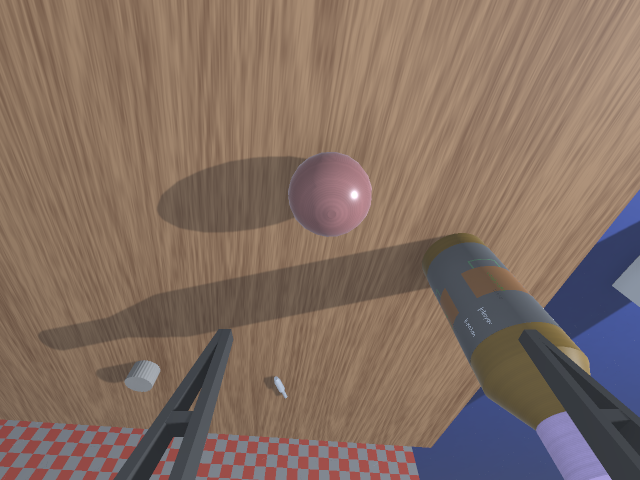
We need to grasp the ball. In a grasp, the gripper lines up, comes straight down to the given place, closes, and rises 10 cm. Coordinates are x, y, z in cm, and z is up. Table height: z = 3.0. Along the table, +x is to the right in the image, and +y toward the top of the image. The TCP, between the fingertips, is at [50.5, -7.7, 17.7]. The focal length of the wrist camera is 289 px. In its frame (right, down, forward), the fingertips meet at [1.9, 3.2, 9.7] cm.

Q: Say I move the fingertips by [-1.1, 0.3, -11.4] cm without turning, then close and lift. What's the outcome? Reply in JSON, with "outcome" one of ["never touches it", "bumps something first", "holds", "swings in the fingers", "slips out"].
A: {"outcome": "holds"}
